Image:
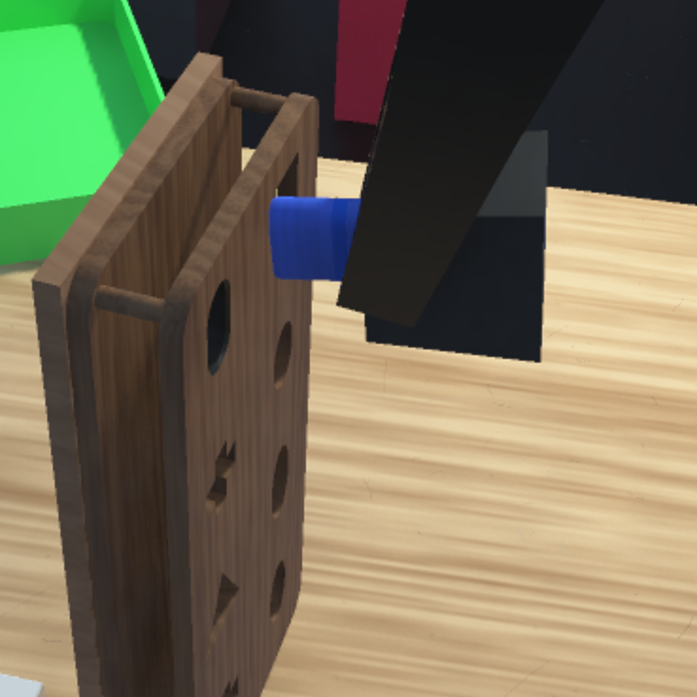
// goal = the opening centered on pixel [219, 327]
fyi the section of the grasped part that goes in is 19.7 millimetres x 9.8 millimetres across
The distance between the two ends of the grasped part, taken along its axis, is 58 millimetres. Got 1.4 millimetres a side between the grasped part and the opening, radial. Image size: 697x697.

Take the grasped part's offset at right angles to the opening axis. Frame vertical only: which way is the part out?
Toward the top
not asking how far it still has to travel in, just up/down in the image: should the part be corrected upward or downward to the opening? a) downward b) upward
a
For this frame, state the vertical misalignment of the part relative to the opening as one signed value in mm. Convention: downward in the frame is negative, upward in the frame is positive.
+22 mm
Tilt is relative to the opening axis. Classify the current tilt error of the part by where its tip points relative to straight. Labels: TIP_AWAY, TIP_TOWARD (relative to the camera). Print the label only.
TIP_TOWARD
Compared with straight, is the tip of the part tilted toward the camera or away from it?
The tip is tilted 3° toward the camera.
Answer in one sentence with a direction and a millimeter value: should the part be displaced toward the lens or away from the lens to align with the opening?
It should be displaced 5 mm away from the lens.
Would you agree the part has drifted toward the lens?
Yes
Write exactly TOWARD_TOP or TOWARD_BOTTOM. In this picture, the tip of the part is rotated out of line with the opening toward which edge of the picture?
TOWARD_BOTTOM
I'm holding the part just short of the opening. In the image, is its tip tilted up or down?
Down
